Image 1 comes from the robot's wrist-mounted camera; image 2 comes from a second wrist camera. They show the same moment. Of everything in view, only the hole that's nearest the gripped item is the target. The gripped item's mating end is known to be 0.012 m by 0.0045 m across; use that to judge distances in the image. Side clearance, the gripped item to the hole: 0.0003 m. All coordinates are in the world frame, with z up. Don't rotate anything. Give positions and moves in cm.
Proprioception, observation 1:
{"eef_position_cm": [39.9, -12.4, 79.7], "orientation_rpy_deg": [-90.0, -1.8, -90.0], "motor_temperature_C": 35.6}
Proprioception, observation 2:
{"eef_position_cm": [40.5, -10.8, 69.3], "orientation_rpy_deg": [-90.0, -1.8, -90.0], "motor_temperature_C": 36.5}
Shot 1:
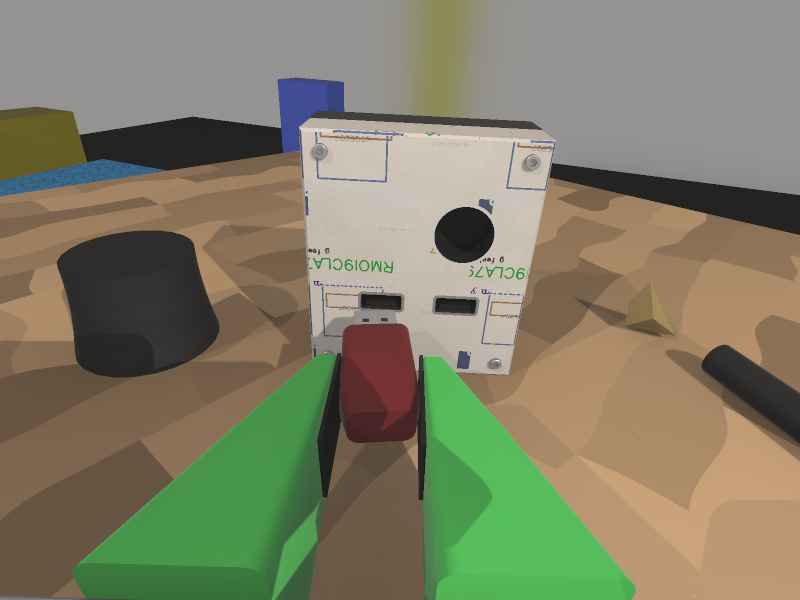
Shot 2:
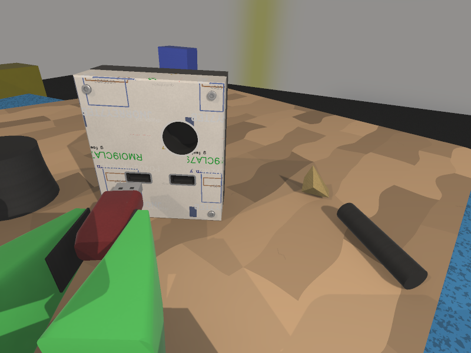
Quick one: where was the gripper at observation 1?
[39.9, -12.4, 79.7]
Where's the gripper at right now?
[40.5, -10.8, 69.3]
